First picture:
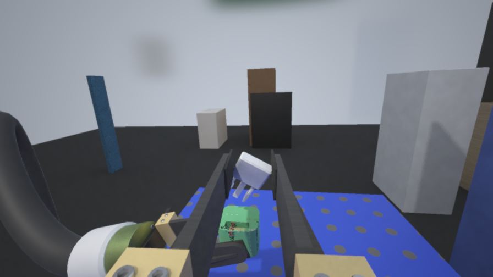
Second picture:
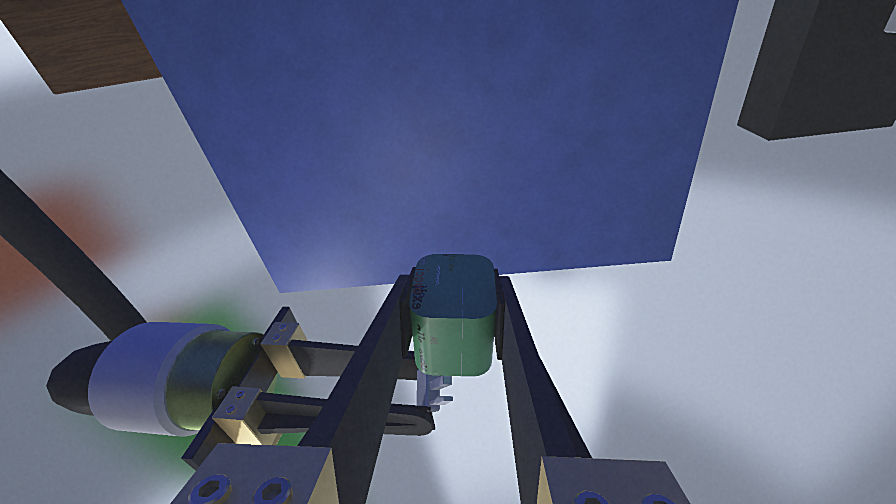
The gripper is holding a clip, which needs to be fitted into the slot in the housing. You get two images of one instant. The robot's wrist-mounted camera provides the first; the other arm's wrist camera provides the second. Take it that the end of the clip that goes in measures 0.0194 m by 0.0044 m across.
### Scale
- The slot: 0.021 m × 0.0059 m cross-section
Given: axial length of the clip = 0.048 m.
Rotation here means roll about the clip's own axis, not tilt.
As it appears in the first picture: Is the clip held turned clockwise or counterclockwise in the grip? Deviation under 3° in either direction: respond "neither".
Clockwise
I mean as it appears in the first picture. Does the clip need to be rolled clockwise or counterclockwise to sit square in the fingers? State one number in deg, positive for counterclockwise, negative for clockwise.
17
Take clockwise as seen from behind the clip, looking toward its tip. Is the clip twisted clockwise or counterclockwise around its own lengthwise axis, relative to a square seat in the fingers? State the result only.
Clockwise
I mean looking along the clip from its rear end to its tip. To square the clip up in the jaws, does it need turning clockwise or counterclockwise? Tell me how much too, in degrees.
17° counterclockwise
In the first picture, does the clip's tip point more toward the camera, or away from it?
Away
